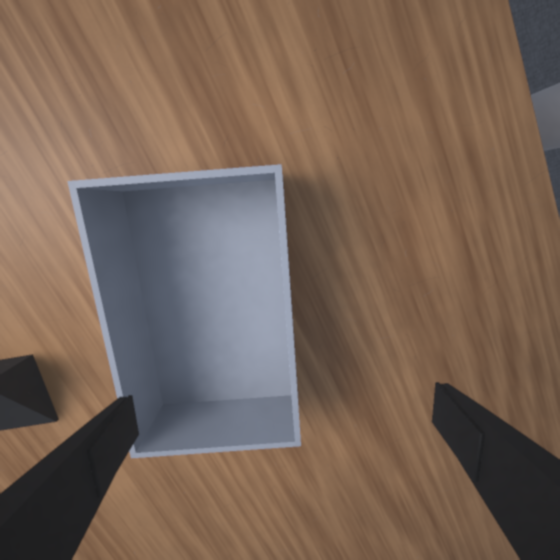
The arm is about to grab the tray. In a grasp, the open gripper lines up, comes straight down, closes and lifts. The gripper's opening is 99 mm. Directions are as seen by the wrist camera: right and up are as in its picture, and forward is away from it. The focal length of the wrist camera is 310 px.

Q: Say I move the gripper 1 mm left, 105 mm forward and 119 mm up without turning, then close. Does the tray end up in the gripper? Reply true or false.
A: false

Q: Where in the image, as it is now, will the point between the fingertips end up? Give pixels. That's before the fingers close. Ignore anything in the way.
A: [280, 166]

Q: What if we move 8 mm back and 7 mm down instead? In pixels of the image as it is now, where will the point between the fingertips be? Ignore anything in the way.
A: [284, 440]

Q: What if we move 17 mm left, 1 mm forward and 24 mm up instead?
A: [234, 337]

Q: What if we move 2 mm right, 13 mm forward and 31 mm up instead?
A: [290, 310]
